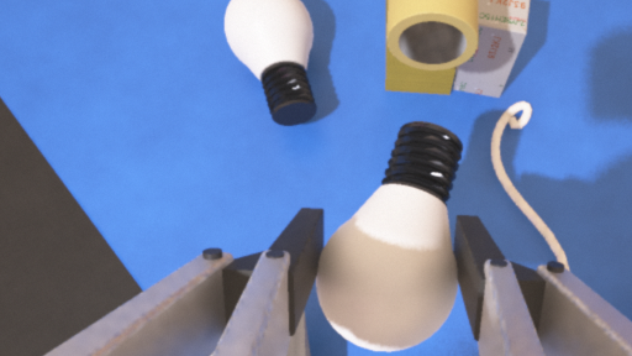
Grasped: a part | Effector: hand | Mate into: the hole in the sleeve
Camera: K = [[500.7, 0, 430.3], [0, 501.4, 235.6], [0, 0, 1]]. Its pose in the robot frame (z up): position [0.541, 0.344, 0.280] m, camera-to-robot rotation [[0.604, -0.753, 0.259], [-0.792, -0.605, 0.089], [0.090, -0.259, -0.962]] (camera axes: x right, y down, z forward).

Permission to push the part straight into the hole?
Not yet. Tilt the part's back end 14.5° right, pivoting on its leading end. Shift the part 0.0014 m toward the camera. Then guide it straight in.

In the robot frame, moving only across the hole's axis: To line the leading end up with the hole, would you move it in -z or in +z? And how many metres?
+z, 0.0013 m

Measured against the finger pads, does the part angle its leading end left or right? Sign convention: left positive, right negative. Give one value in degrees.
-14.6

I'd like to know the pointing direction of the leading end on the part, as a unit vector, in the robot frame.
[0.93, 0.37, -0.01]

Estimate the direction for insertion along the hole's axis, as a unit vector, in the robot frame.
[0.81, 0.59, 0.00]

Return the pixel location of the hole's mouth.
x=432, y=44

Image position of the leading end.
x=431, y=138

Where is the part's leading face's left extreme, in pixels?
x=401, y=131

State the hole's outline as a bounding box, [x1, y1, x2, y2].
[398, 21, 466, 64]

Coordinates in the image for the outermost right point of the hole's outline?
x=466, y=45

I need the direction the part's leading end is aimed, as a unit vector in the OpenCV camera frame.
[0.27, -0.92, 0.28]

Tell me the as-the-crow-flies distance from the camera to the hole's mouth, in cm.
21.2 cm

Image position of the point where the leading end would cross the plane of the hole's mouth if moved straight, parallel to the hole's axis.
x=433, y=46

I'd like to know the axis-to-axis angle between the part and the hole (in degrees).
14.6°
